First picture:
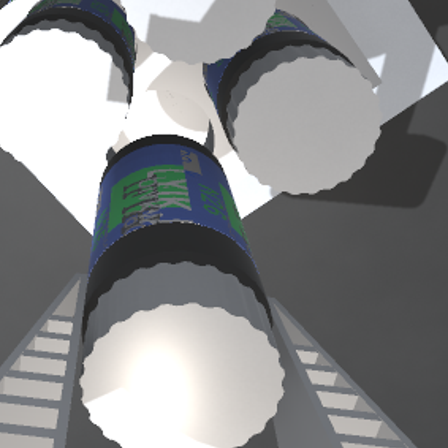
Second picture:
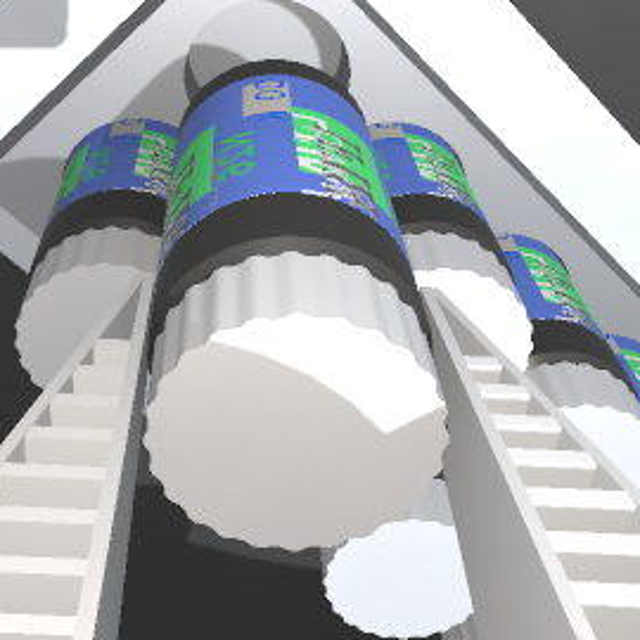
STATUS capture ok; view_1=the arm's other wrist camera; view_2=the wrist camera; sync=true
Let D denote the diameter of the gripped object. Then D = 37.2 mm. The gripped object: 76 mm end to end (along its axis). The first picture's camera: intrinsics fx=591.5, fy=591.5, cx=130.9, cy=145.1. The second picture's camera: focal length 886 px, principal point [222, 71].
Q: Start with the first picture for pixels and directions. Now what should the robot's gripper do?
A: It's lined up and straight, so slide it straight in.
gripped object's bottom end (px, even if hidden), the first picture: [163, 190]
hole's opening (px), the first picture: [158, 143]
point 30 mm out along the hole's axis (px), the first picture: [161, 181]
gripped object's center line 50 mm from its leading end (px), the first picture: [173, 296]
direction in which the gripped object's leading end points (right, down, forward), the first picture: [0.01, -0.38, 0.93]
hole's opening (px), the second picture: [267, 77]
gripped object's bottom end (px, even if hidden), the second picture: [272, 144]
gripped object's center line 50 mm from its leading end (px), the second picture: [284, 302]
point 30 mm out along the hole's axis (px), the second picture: [272, 134]
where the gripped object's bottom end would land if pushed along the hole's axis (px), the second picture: [266, 75]
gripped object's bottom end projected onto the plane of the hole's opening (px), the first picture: [159, 144]
